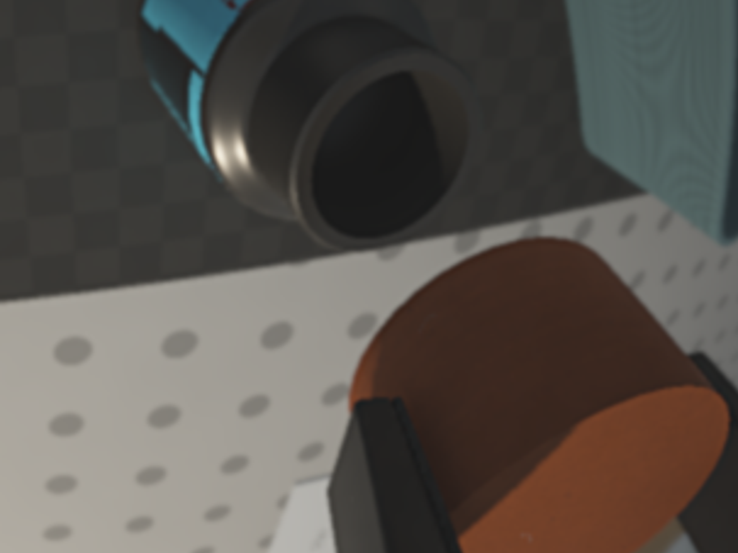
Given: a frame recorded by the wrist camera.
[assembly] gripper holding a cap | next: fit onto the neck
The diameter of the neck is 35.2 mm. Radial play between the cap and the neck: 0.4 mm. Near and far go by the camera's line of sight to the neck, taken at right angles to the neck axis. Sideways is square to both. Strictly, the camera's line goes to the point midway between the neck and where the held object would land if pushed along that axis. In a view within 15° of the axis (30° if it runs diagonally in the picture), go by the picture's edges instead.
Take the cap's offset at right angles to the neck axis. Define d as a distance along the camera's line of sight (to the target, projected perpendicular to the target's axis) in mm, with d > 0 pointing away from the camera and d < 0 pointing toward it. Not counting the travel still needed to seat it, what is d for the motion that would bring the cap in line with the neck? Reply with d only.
-9.7
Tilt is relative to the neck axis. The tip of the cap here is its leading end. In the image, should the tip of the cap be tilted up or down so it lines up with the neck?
down
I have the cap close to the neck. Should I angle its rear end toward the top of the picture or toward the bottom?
Top
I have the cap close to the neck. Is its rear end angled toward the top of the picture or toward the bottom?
Bottom
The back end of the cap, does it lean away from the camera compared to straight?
No
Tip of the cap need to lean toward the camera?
Yes
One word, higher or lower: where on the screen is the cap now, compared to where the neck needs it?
lower
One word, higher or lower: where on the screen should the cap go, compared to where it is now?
higher
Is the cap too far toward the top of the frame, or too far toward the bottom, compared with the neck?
Too far toward the bottom
